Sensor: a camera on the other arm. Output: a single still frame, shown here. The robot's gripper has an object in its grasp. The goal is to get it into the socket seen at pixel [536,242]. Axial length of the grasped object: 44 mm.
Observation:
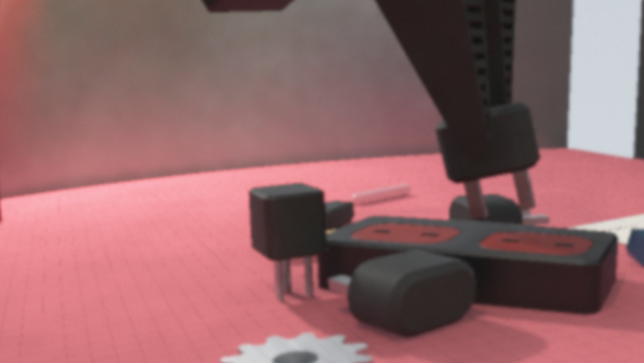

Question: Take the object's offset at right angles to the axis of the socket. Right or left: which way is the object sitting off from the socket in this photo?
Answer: left

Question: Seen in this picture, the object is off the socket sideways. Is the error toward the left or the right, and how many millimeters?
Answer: Toward the left, 13.7 mm

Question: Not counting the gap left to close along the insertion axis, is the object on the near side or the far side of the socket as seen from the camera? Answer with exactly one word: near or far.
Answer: far

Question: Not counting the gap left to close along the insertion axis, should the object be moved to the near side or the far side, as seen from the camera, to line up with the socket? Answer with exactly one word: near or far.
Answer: near

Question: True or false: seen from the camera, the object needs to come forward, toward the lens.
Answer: True

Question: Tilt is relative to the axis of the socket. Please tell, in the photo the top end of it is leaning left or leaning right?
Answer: left
